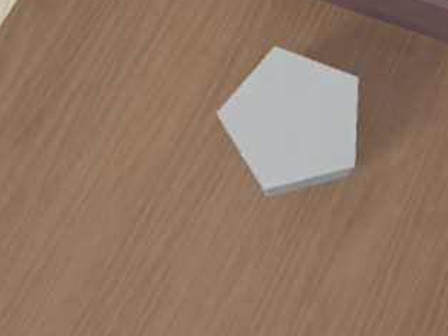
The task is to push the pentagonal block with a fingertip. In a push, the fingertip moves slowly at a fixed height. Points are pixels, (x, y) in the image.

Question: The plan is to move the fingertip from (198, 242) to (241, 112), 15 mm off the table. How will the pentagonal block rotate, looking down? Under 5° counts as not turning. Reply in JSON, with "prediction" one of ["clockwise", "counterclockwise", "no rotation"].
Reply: {"prediction": "clockwise"}
